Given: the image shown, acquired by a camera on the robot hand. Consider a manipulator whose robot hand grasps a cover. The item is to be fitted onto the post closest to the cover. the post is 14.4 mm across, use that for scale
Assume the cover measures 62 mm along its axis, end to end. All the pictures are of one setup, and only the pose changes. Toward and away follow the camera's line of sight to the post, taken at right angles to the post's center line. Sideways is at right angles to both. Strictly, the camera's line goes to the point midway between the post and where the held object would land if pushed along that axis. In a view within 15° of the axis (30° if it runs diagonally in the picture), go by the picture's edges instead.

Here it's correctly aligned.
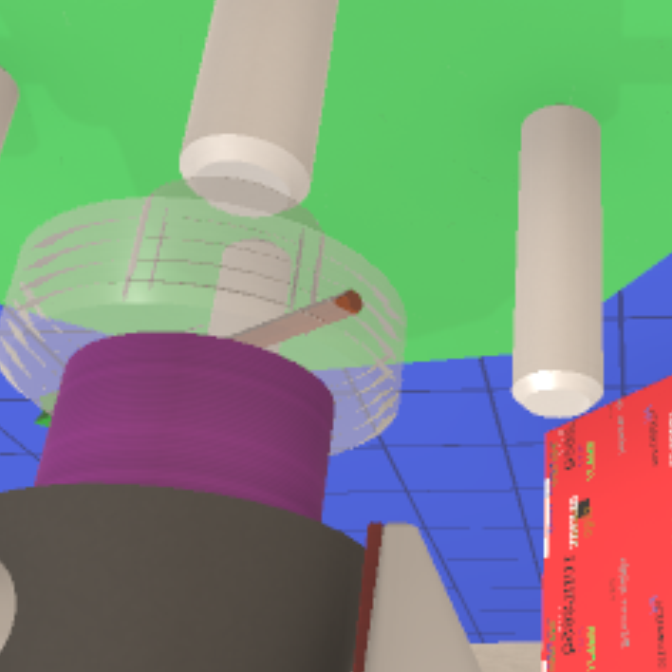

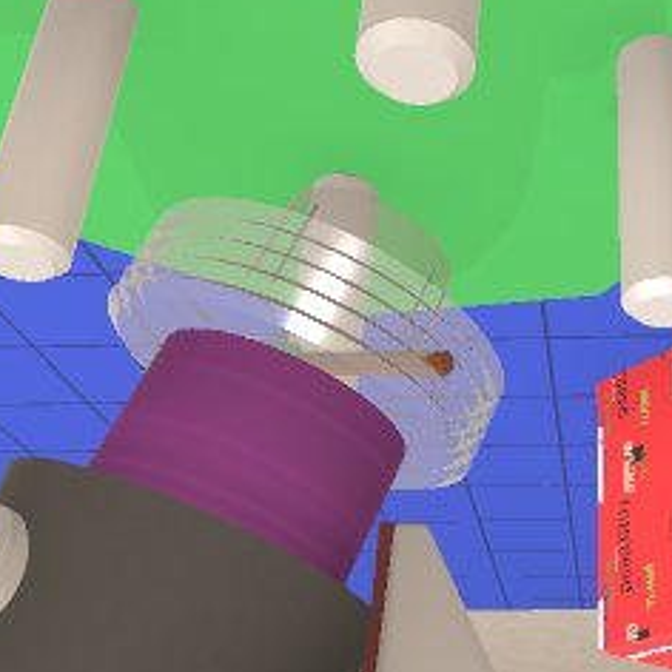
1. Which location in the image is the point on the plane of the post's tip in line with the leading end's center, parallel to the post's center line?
[391, 78]
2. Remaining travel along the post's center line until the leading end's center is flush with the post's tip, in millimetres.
24.1 mm

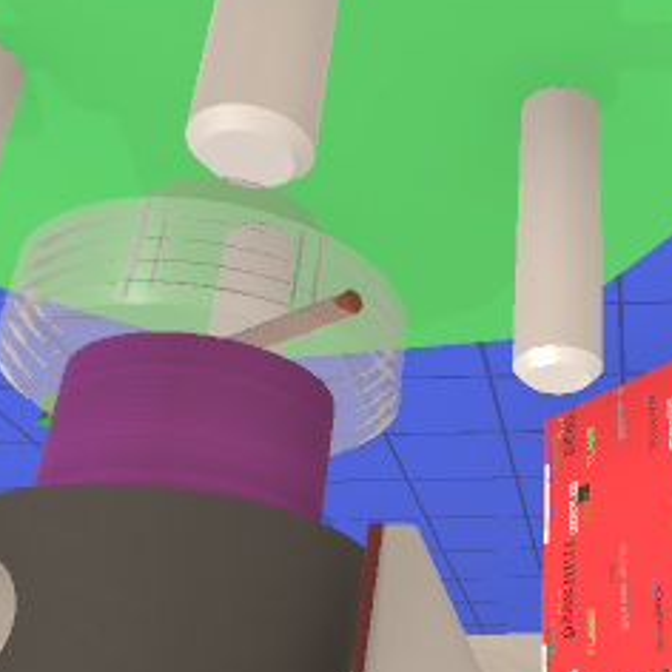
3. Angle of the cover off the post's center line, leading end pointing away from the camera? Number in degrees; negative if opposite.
0
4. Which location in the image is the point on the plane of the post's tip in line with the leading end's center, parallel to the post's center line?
[248, 160]
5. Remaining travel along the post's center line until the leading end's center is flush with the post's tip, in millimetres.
9.6 mm

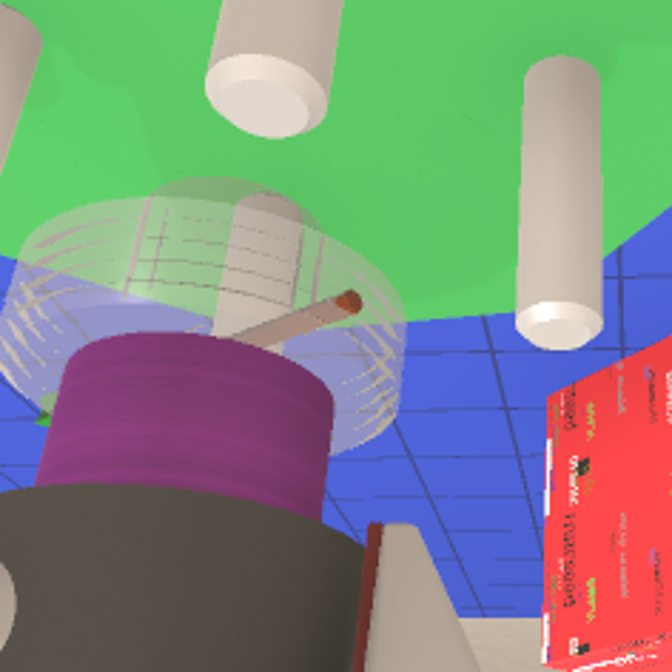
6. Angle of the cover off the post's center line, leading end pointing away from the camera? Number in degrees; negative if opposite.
0
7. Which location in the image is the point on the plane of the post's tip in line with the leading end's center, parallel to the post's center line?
[259, 99]
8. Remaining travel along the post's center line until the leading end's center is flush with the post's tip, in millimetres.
18.7 mm
